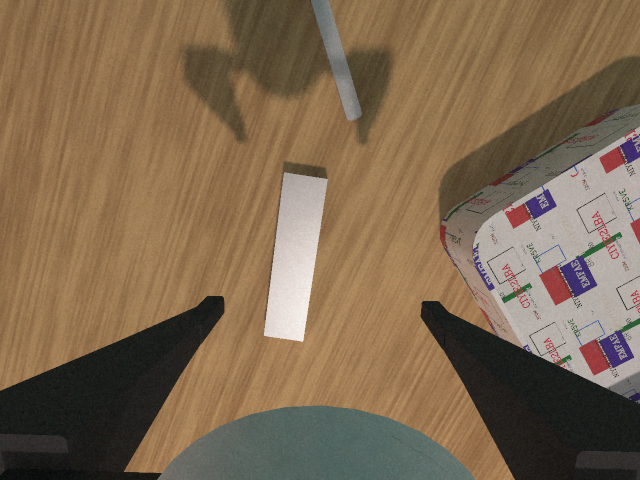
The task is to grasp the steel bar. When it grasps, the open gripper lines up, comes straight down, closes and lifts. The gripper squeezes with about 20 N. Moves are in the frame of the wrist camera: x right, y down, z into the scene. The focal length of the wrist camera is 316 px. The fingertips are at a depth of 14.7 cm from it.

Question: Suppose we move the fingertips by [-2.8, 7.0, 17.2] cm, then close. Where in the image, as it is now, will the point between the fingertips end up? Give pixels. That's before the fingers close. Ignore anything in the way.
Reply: [293, 340]

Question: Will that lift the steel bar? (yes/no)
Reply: no

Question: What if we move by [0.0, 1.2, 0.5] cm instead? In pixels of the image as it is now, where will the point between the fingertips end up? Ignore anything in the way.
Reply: [322, 330]

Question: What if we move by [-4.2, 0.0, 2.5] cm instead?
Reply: [244, 297]
